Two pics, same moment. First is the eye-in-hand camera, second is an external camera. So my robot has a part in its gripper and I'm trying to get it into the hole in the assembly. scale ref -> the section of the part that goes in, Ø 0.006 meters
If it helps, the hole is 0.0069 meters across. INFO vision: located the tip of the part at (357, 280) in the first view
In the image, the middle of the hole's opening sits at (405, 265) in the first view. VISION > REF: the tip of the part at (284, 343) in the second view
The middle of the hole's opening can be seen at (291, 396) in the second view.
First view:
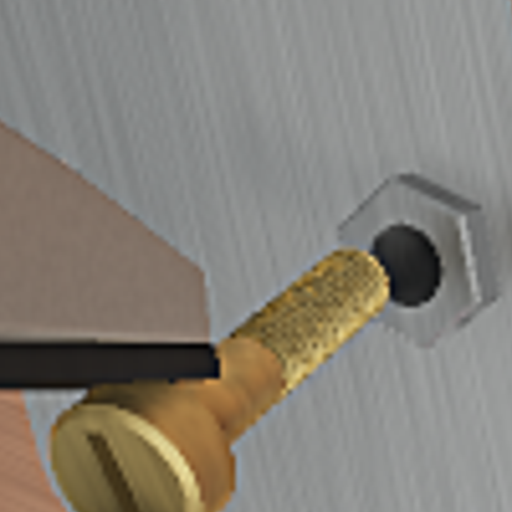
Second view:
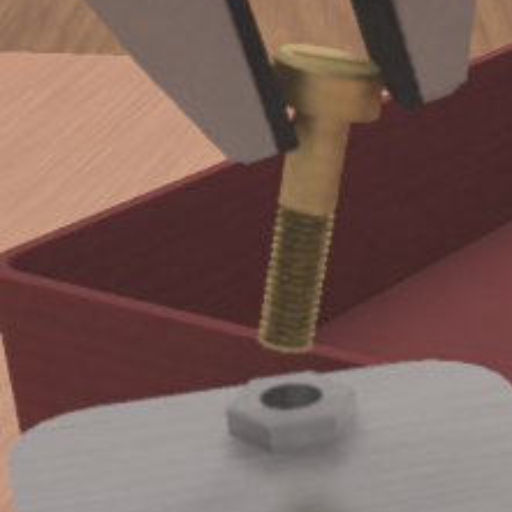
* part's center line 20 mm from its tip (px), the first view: (216, 400)
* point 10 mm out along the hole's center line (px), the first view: (334, 288)
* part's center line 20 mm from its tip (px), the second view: (313, 166)
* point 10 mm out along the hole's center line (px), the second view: (281, 312)
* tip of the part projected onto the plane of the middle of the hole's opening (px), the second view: (291, 397)
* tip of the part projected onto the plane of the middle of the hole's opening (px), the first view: (403, 265)
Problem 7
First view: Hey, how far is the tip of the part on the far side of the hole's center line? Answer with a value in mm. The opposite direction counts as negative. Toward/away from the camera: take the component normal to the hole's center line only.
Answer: 0
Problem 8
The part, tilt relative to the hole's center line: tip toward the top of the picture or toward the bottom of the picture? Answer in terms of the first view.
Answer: up
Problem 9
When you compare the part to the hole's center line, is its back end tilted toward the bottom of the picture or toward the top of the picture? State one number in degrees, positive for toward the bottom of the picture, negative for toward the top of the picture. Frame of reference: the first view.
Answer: 14
